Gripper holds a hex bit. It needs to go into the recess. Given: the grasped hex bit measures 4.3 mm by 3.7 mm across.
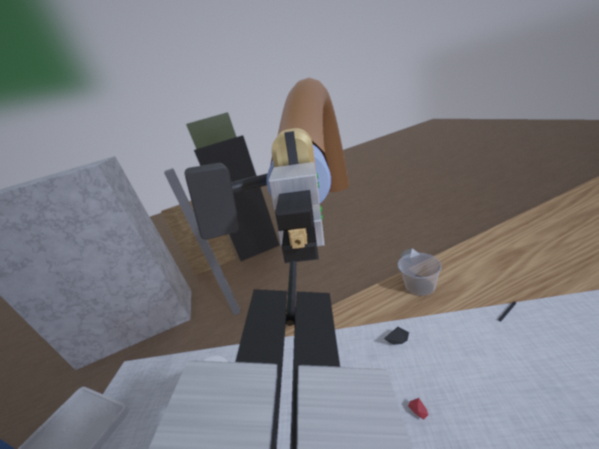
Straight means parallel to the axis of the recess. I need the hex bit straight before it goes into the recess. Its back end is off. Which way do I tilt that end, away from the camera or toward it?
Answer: Toward the camera.
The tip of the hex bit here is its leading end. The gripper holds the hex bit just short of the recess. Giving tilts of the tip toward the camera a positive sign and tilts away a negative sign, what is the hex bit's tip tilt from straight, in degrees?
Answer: +5°
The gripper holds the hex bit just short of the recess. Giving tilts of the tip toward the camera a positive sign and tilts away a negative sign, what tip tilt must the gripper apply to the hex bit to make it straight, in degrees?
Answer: -5°
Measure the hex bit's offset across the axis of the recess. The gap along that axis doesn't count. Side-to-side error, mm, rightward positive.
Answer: -2.2 mm
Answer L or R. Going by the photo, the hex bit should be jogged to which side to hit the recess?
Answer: R
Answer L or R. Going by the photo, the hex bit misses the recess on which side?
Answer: L
